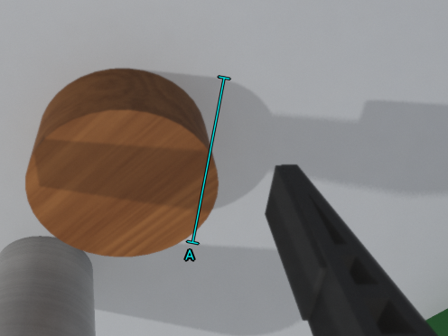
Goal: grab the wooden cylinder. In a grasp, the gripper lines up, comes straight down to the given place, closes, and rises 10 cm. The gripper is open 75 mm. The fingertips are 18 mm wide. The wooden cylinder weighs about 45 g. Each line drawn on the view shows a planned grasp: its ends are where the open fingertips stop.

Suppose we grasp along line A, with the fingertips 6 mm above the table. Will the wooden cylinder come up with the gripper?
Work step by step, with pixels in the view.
Open fingertips: (192, 242) and (224, 77)
Way in: clear.
The fingers overlap it by 20 mm from their tips.
They meet a corner or a slope.
That's too steep for friction to hold.
Answer: No.
